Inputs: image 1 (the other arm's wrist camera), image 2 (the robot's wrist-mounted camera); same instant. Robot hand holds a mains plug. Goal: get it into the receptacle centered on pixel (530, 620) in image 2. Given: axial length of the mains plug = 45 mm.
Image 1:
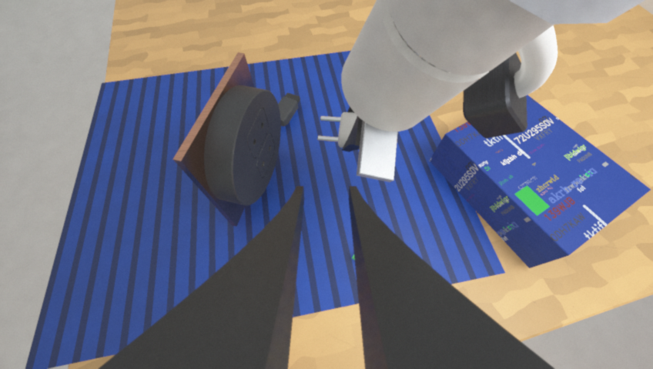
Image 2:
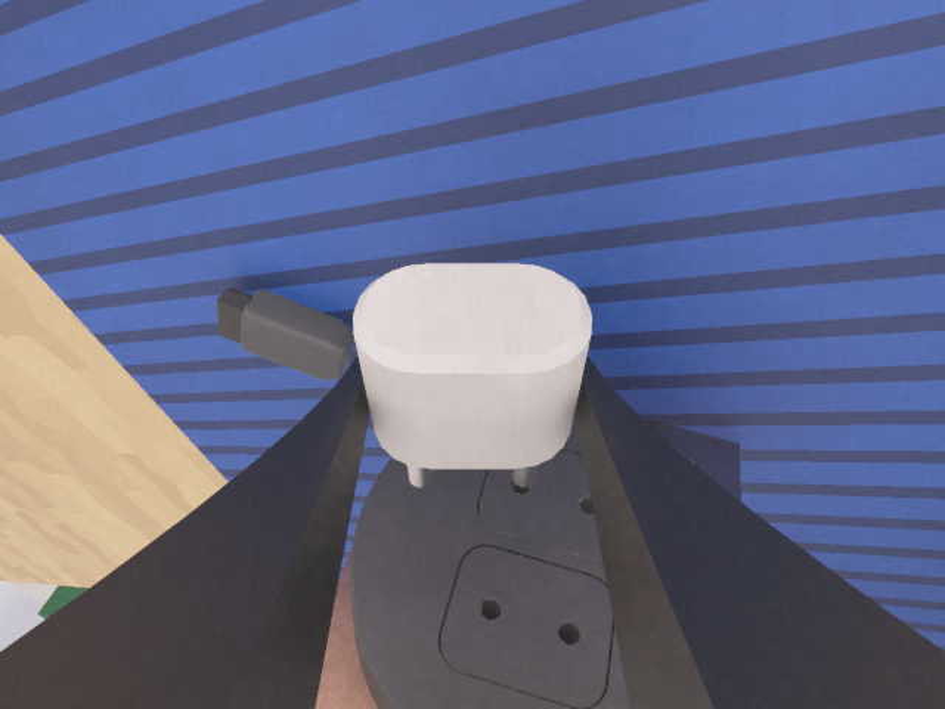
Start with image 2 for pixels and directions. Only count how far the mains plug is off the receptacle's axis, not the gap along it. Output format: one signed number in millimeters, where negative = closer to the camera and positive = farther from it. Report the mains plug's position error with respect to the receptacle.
1.0
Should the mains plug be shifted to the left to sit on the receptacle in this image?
No
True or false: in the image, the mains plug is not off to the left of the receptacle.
False
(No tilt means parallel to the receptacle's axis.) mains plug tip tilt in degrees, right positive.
5
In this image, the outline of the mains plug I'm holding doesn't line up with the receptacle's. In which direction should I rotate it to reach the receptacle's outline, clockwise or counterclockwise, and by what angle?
Clockwise, 15°.
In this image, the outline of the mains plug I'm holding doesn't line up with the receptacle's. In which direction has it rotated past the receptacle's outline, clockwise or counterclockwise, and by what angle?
Counterclockwise, 15°.
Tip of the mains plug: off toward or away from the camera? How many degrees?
Away, 4°
